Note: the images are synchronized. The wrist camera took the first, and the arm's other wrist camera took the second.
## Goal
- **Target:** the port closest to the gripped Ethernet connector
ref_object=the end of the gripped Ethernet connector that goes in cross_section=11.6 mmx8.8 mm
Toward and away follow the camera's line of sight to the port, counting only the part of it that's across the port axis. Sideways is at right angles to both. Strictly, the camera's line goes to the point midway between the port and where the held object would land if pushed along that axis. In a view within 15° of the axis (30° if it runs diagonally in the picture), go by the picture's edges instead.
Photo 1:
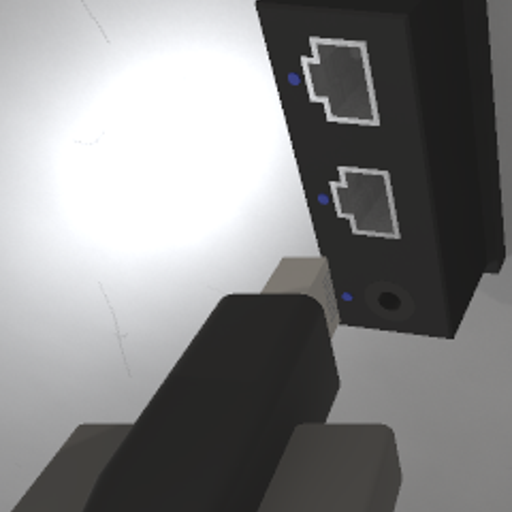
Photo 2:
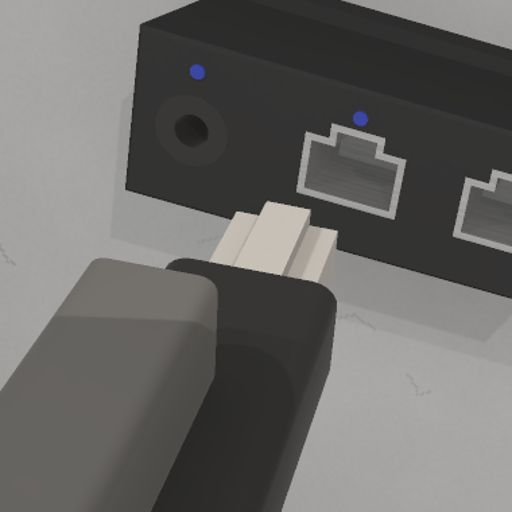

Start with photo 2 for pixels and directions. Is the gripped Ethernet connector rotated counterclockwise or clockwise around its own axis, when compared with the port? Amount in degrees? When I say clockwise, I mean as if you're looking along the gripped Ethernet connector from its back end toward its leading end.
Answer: Counterclockwise, 1°
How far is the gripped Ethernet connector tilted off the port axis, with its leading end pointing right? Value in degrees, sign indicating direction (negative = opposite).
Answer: -4
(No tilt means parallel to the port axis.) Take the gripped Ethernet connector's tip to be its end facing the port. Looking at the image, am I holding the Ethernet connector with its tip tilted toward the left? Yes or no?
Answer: Yes
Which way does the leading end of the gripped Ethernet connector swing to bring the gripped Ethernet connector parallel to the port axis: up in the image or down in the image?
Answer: Down
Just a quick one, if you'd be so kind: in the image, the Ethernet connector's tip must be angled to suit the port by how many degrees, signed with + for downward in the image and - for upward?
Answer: +11°
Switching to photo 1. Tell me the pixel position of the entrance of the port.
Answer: (370, 203)
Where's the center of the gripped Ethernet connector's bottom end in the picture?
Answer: (312, 288)
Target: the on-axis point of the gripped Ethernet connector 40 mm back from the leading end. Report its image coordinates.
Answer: (215, 471)
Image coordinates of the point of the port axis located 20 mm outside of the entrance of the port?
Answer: (323, 271)
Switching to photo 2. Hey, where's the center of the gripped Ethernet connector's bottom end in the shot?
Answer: (286, 242)
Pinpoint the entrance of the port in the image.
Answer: (350, 176)
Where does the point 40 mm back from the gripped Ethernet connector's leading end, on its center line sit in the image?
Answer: (171, 492)
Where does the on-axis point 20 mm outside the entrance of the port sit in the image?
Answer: (300, 228)
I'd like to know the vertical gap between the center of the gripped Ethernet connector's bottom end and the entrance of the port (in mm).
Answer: 24.3 mm
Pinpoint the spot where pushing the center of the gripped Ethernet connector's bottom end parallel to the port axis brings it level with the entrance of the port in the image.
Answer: (349, 177)
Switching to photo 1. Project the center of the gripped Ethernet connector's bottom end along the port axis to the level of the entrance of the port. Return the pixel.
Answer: (370, 203)
